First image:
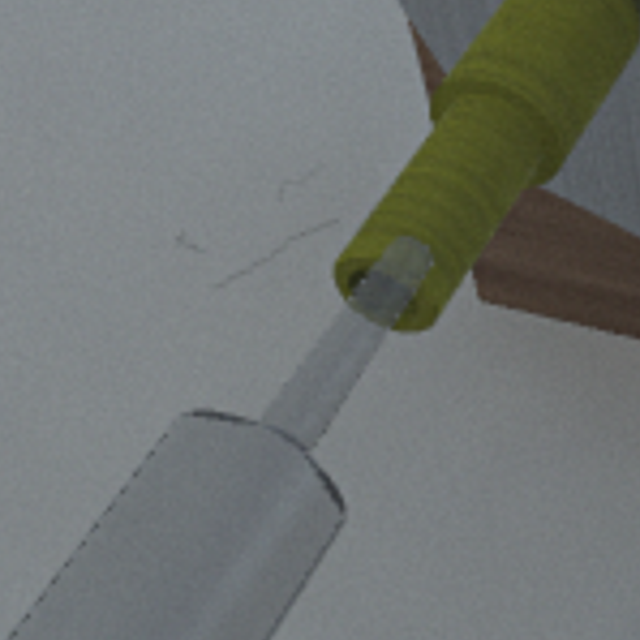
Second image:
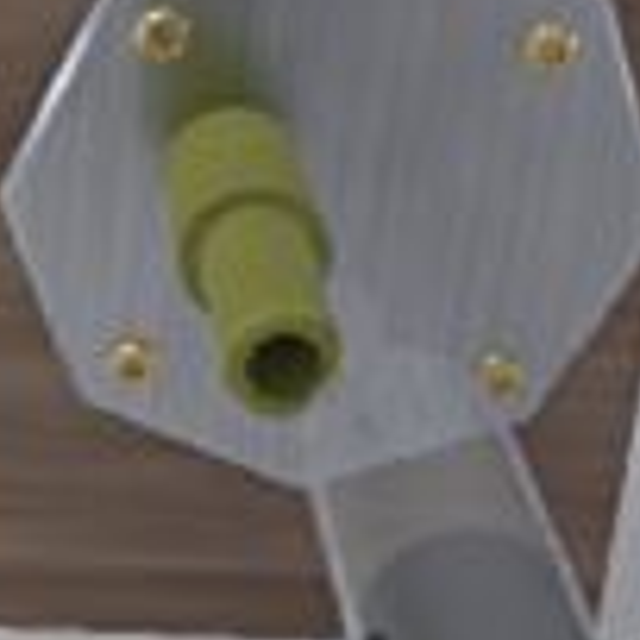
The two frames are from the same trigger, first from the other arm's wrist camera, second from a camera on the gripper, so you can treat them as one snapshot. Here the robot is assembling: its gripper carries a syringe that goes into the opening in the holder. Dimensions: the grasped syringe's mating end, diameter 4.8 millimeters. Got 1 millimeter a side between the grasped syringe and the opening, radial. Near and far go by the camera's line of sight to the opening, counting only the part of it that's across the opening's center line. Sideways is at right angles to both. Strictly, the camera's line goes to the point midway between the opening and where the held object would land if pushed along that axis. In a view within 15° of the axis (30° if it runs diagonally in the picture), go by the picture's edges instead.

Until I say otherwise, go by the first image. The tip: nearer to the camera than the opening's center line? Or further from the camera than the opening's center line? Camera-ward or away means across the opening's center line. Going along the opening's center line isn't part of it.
Nearer
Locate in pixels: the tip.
[413, 251]
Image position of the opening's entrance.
[382, 295]
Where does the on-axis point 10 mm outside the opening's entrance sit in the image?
[322, 382]
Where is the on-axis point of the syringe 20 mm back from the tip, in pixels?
[284, 437]
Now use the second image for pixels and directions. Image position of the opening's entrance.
[284, 368]
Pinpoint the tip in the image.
[350, 294]
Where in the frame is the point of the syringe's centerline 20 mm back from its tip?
[391, 413]
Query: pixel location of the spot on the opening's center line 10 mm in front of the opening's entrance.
[301, 427]
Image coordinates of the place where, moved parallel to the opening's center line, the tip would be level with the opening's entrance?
[350, 294]
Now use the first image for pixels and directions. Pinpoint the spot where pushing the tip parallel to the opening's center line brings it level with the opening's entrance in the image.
[413, 250]
